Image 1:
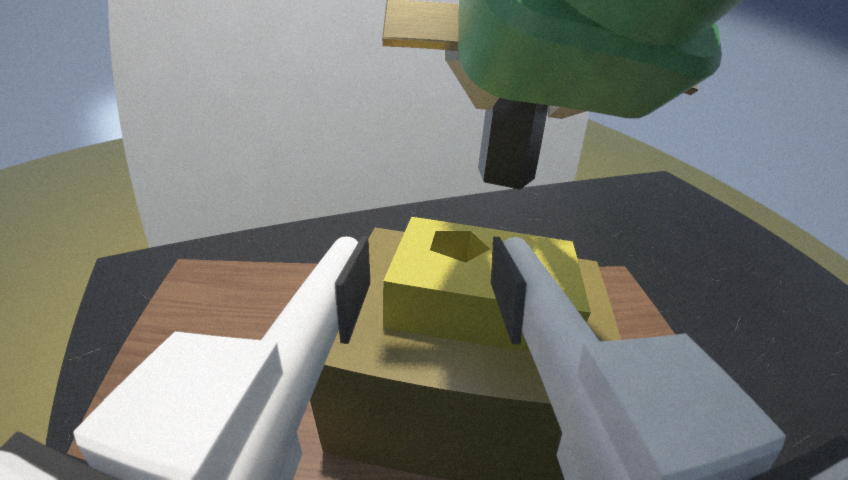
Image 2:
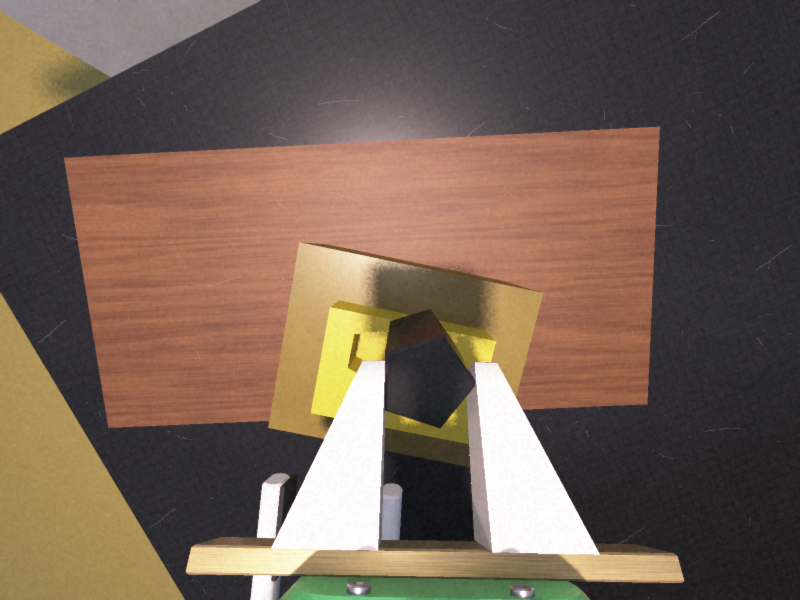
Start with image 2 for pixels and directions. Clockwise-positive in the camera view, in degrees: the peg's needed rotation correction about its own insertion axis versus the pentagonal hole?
11°
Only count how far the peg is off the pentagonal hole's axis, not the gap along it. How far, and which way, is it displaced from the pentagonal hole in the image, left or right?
22 mm right
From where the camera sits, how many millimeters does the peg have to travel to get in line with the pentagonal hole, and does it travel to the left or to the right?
22 mm, to the left
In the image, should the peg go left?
Yes
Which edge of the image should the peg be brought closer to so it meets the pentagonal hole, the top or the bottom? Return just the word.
bottom
